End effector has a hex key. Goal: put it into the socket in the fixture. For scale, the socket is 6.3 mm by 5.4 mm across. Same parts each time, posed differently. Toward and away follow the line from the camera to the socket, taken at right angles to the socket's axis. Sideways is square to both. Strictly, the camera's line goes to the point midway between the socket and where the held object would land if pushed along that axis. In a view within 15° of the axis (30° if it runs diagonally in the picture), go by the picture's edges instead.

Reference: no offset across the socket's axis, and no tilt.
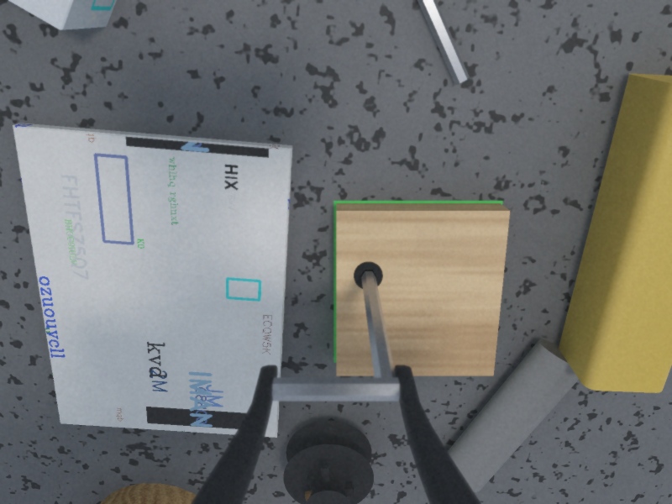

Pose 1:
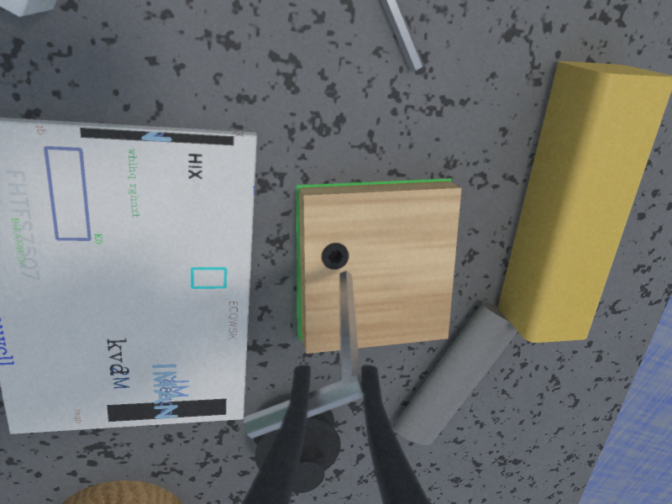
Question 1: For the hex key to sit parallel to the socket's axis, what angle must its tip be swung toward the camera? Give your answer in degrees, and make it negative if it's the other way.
8

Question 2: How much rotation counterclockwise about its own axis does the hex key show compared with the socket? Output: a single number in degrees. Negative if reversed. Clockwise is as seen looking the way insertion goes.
23
